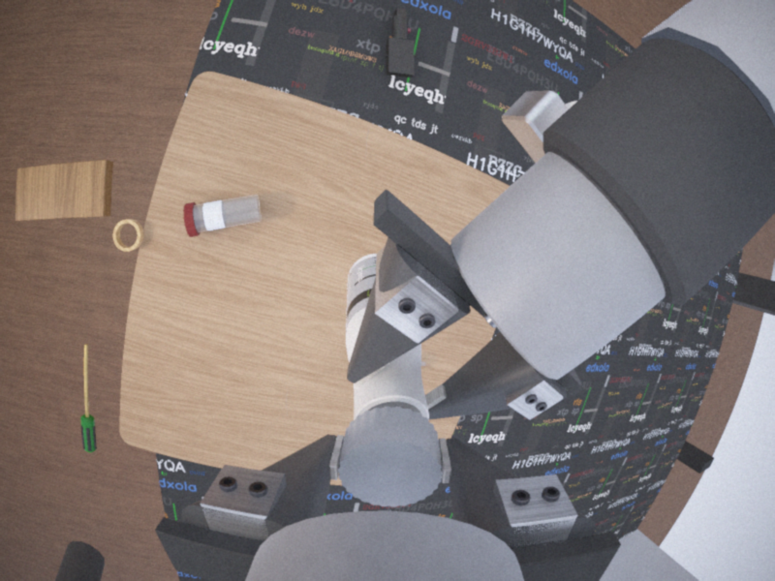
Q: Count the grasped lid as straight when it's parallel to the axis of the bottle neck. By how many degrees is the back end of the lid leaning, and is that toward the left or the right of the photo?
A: 5°, toward the left.
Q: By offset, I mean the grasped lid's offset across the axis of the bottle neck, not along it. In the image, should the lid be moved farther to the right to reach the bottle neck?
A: Yes
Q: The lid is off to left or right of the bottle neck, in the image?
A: Left
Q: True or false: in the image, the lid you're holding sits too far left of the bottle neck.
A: True
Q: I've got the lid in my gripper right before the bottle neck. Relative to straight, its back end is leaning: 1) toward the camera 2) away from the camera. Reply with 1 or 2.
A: 1
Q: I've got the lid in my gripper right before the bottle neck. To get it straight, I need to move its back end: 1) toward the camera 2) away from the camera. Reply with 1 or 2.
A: 2
